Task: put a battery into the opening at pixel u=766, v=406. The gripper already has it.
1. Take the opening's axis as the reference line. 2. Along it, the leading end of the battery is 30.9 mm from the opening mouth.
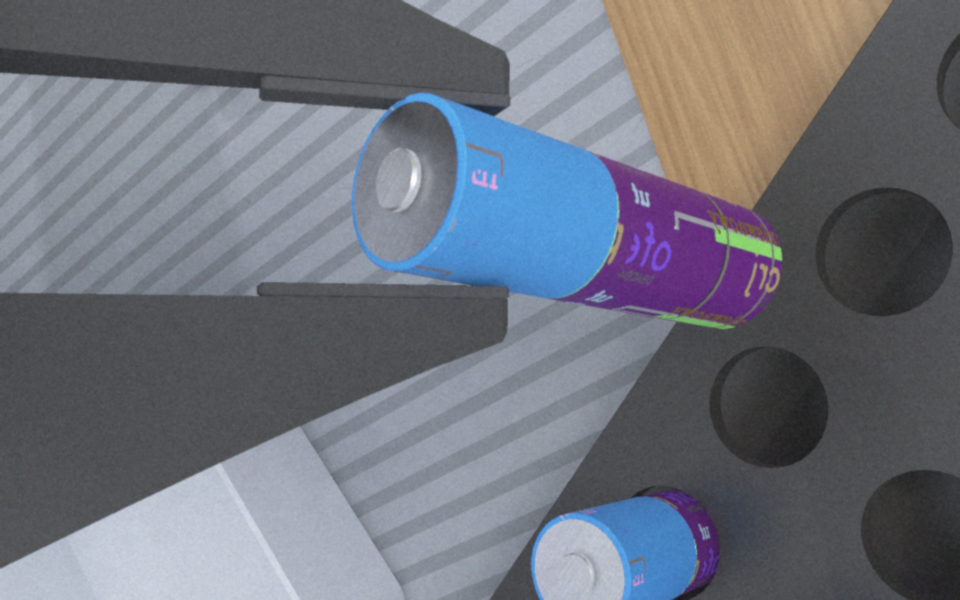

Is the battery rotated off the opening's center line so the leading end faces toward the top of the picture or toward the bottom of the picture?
down

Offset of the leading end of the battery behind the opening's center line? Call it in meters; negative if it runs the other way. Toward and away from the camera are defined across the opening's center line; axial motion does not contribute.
-0.003

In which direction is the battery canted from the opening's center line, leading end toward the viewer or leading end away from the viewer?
toward

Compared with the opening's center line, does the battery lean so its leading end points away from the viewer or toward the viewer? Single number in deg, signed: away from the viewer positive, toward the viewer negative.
-8.4
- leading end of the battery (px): (725, 267)
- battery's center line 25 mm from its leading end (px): (636, 243)
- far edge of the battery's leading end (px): (673, 268)
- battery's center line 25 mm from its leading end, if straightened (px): (656, 252)
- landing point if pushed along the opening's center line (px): (788, 281)
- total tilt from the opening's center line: 9.1 degrees
